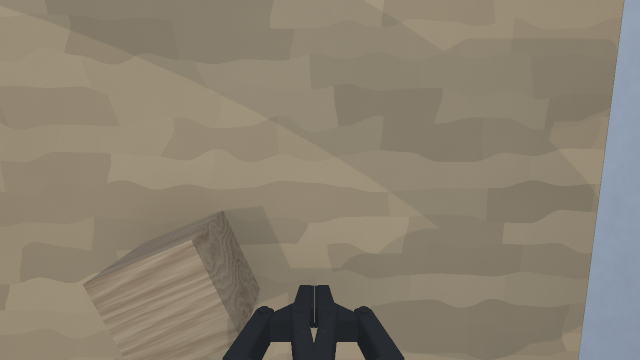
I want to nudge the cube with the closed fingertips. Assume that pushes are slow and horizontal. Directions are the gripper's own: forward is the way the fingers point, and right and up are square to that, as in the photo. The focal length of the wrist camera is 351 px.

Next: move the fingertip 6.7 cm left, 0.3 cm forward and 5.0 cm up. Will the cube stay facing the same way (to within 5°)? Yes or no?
No

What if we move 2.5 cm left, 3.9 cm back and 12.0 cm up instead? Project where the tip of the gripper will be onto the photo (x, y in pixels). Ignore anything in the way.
(240, 23)
